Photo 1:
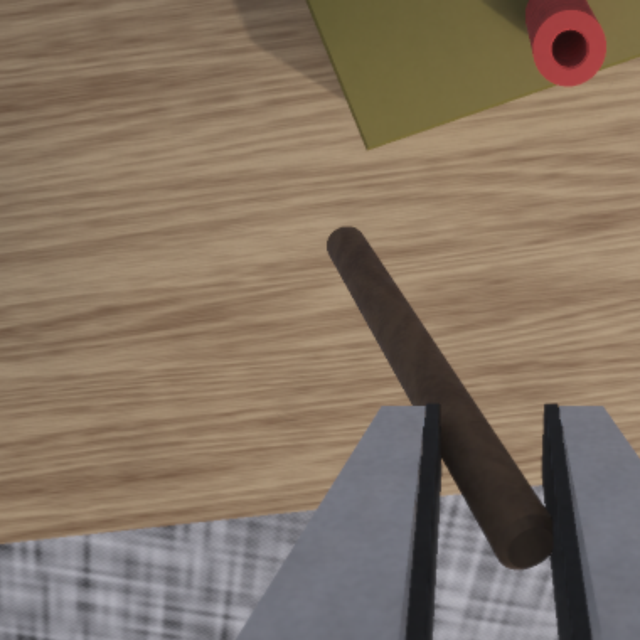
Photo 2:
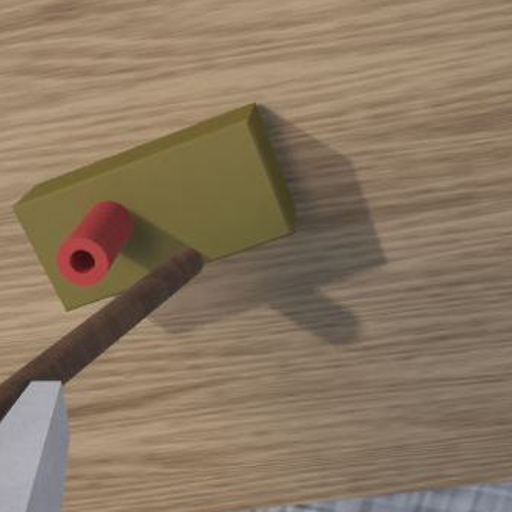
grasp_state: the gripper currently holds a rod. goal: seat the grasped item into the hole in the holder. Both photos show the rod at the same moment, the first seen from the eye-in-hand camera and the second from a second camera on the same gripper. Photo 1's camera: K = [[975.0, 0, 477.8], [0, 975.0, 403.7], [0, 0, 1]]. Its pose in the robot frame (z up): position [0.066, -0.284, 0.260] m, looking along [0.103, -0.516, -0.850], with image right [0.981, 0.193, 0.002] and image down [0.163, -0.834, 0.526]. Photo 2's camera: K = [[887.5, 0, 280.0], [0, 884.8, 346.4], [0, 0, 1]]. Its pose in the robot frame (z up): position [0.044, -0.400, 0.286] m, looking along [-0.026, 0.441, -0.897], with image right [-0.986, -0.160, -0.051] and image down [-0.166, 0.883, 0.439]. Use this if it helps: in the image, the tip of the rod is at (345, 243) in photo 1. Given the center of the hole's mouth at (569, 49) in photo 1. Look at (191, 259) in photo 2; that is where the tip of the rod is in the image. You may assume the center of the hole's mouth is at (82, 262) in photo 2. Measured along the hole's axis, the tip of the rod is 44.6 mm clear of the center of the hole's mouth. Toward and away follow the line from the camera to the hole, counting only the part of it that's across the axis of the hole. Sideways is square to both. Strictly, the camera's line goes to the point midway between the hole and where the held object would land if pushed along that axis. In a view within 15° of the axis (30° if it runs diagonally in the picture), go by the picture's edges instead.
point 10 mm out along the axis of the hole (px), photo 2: (71, 277)

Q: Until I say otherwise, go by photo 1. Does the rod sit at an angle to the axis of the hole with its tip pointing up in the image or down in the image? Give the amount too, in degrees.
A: 1° down
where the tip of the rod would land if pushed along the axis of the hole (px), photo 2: (218, 192)
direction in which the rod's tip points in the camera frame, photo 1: [-0.32, -0.48, 0.81]
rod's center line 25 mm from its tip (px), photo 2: (122, 314)
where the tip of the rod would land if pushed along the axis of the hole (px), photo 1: (373, 147)
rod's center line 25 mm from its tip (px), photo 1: (389, 316)
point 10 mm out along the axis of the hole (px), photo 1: (574, 62)
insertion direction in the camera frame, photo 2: [0.05, -0.44, 0.90]

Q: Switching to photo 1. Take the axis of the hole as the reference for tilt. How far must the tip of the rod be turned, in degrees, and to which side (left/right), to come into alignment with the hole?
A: 19 degrees, right

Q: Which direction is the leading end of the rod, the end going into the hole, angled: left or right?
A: left
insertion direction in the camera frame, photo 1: [0.00, -0.53, 0.85]

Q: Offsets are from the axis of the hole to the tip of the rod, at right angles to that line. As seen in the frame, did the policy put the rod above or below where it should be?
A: Below

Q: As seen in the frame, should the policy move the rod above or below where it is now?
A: Above
